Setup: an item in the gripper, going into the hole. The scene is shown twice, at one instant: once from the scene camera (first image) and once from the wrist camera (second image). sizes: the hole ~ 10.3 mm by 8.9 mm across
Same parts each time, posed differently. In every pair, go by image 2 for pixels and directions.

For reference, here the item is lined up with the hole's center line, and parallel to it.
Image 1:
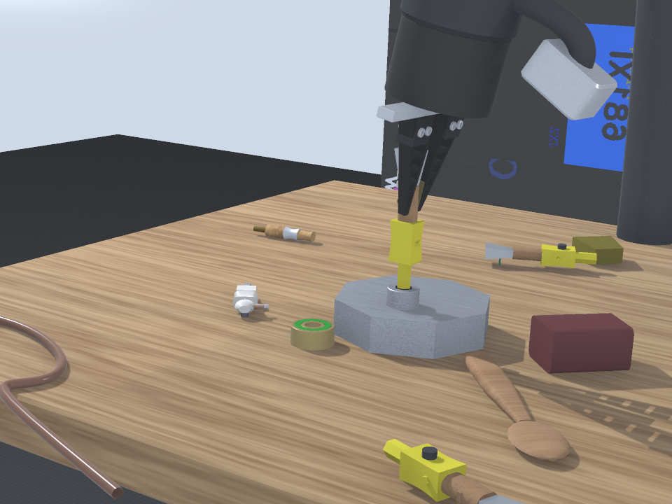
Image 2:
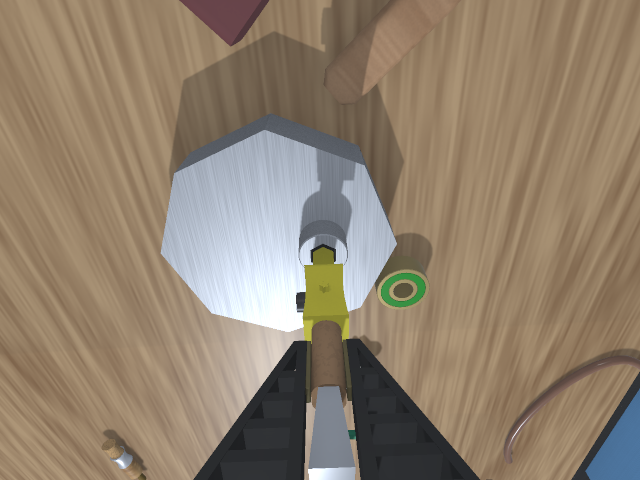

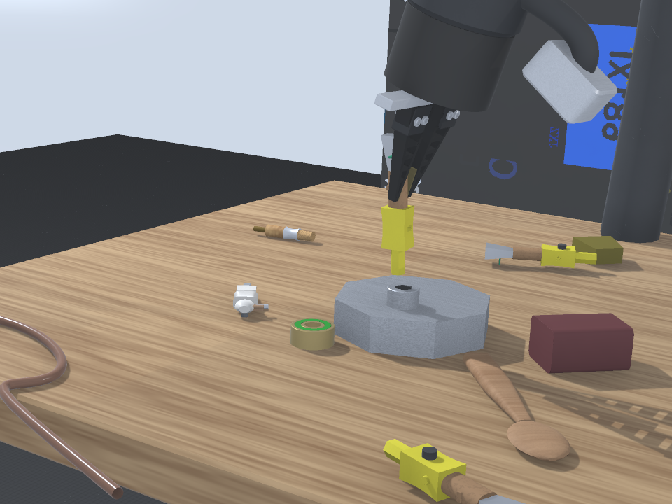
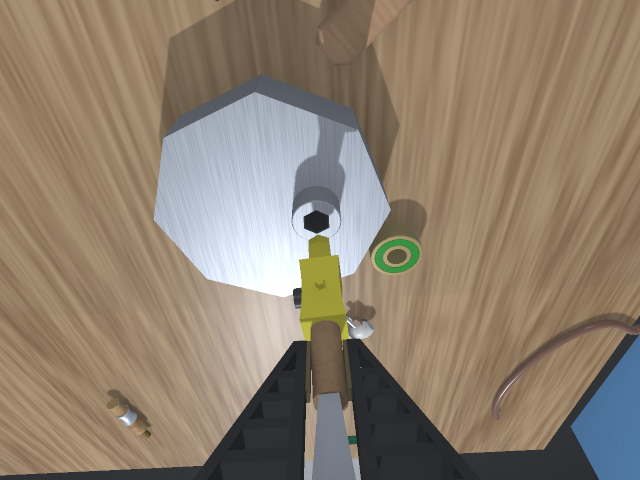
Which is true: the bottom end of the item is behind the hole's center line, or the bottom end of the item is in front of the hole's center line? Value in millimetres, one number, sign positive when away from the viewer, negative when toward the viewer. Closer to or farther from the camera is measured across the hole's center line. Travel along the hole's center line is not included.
3.9
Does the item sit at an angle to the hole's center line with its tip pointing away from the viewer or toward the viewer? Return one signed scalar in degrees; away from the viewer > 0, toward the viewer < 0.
-3
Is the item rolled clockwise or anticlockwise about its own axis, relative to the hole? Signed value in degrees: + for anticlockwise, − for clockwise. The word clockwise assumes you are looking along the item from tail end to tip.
5
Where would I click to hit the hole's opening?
[316, 222]

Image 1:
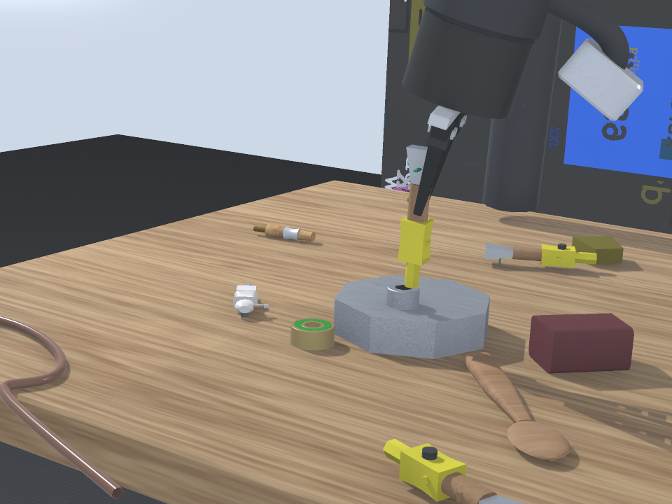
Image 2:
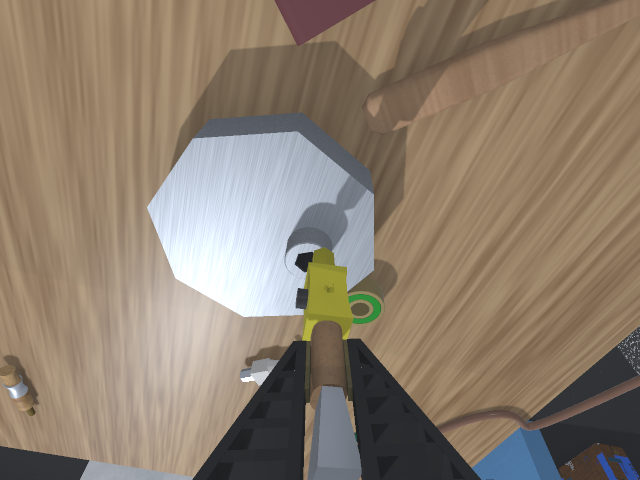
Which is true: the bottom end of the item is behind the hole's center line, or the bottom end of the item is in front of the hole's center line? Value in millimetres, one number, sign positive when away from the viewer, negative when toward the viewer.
-6.2
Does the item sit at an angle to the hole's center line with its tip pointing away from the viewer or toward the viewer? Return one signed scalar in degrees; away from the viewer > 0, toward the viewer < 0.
3
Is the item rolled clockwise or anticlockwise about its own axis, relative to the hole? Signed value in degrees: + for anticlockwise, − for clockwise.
8
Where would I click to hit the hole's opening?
[308, 262]

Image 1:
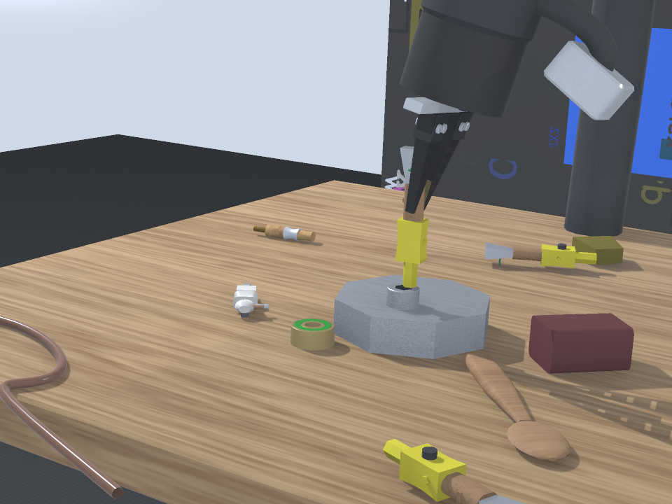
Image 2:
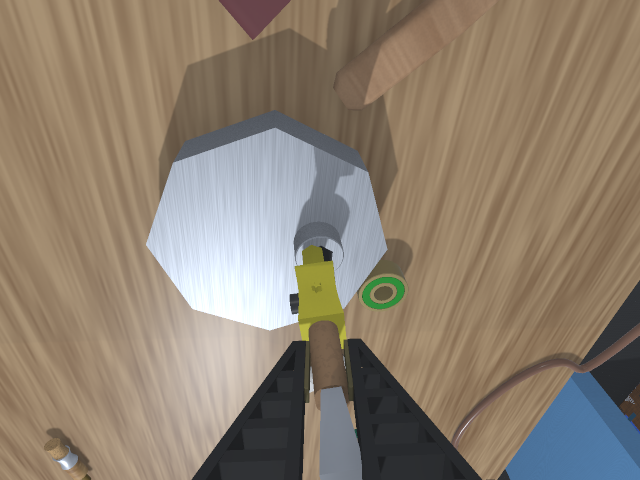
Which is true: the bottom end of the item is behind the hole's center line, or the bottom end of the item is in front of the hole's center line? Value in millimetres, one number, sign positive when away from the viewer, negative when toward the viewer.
-2.8
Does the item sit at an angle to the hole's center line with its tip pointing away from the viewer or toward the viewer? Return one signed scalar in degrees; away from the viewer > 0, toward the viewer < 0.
0
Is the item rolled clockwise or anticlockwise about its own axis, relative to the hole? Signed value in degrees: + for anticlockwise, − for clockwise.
11
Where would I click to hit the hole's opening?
[319, 257]
